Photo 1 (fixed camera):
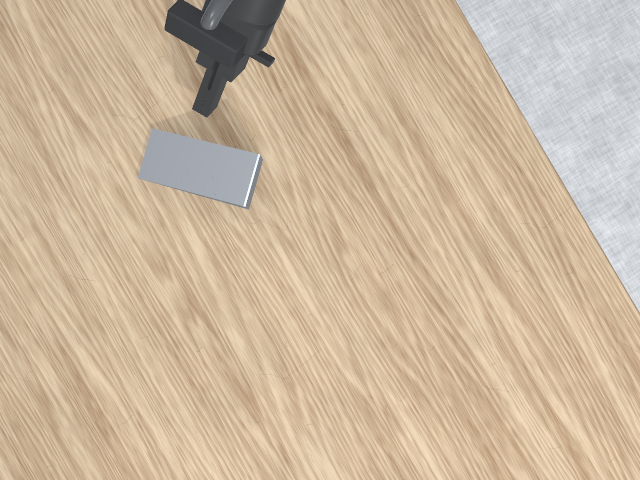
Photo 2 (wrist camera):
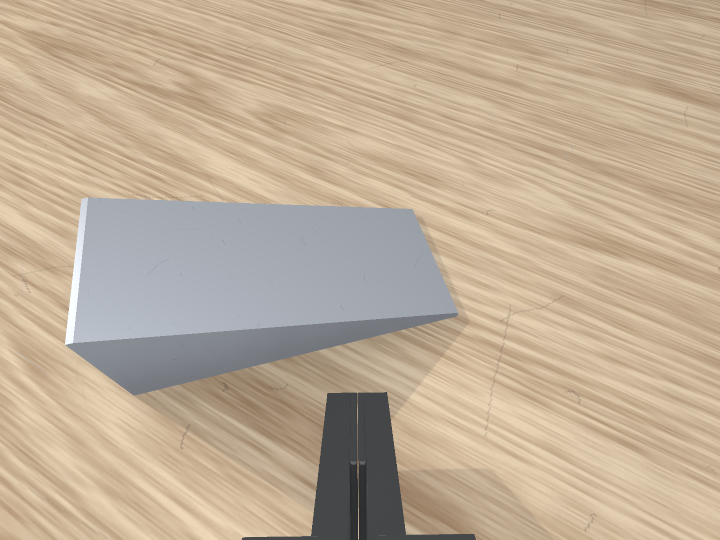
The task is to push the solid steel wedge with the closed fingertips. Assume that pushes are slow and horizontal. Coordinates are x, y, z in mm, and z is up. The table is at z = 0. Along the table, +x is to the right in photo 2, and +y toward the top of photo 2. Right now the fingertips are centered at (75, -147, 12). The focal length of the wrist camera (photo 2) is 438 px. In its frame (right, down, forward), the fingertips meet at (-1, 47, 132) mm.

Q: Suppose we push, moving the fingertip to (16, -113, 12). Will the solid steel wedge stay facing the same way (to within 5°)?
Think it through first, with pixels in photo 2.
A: The push goes from (357, 426) to (186, 325).
In photo 2, it goes mostly left.
The center of mass is at (239, 282).
The push's line passes below the center of mass.
Pushing left, below the center of mass, turns it clockwise.
Answer: No

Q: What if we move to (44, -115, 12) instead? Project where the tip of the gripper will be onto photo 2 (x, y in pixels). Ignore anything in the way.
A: (264, 330)
